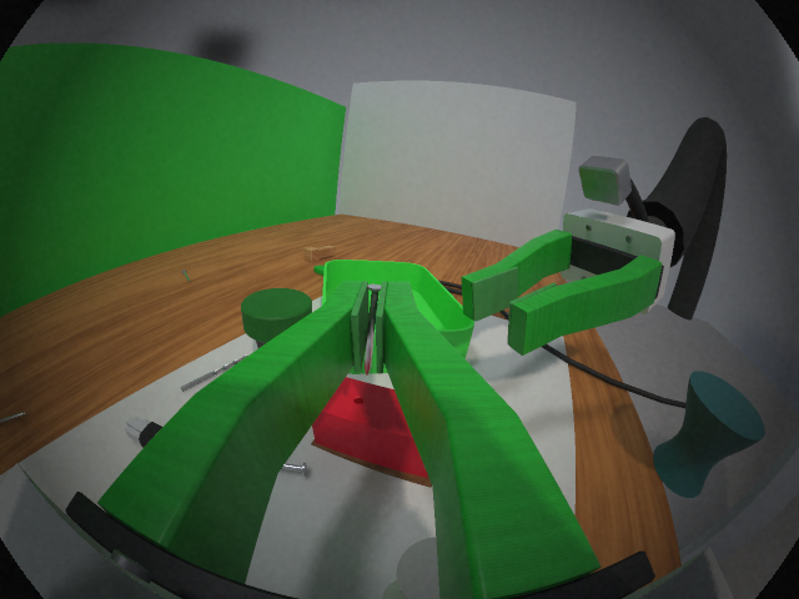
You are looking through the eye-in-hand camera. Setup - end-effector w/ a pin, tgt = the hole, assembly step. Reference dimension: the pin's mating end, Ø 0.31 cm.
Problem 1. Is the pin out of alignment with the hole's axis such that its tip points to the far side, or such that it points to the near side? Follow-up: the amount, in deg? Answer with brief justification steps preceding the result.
If it were straight, the pin would be seen about 53° from end-on
It's seen about 56° from end-on
Its rear end leans 56 - 53 = 3° to the far side, so its tip points to the near side
So: 3° to the near side
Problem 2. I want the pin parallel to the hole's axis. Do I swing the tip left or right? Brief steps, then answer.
Tip at [366, 375]
30 mm back along its center line: [372, 314]
If it were straight, that would be at [366, 316]
The difference has a component of 6.4 px right
At about 2.42 px/mm, that's 6.4 / 2.42 = 2.6 mm
Its rear end leans asin(2.6 / 30) = 5° that way, so its tip points left
So: right
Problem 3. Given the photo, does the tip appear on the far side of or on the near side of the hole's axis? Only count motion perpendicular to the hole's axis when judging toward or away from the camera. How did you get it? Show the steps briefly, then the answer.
Tip at [366, 375], hole at [358, 400]
Gap along the axis ≈ 10.9 mm
Pushed straight in, it lands at [367, 393]
Its miss has a component of 6.7 px to the far side
Scale that way ≈ 1.37 px/mm
Offset = 6.7 / 1.37 = 4.9 mm
So: far side
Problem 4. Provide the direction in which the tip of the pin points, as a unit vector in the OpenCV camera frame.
[-0.13, 0.94, 0.31]
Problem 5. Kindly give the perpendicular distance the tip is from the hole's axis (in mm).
6.4
